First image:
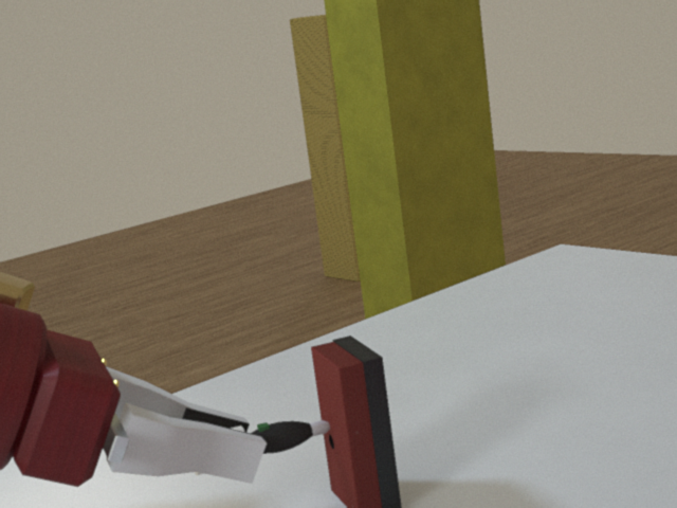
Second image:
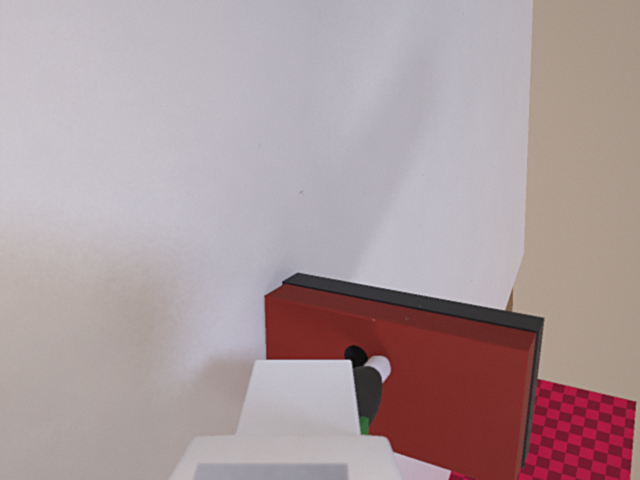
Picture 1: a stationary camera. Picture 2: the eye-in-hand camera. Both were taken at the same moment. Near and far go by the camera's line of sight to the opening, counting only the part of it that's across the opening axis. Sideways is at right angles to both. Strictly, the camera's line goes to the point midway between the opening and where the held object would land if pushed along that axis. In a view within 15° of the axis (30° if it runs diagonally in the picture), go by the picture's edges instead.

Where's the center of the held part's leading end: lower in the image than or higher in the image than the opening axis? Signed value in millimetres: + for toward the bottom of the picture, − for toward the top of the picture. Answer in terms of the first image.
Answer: -7.6

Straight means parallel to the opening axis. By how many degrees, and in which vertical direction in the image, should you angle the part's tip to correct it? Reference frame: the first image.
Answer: 2° up

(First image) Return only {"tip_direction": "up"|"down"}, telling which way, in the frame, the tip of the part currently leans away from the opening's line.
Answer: {"tip_direction": "down"}

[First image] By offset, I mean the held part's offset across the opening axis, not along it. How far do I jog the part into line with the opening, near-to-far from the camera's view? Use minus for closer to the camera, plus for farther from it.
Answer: +2.6 mm

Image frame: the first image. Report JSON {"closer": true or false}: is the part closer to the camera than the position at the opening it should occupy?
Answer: {"closer": true}
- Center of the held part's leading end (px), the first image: (328, 425)
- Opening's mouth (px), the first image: (331, 441)
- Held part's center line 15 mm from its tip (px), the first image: (298, 432)
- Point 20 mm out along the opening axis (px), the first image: (291, 452)
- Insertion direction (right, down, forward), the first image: [0.93, -0.20, 0.31]
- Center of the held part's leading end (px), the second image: (382, 362)
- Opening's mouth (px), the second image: (356, 357)
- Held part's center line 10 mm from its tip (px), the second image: (368, 379)
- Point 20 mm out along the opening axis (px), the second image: (321, 391)
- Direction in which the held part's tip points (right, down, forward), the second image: [0.45, -0.24, 0.86]
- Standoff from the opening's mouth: 0.2 mm
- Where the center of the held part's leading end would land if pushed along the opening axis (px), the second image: (383, 362)
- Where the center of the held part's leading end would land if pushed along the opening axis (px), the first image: (328, 425)

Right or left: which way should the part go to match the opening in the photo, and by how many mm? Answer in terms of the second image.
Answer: Left, 6.1 mm

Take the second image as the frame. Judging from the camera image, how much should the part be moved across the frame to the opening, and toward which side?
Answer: 6.1 mm toward the left
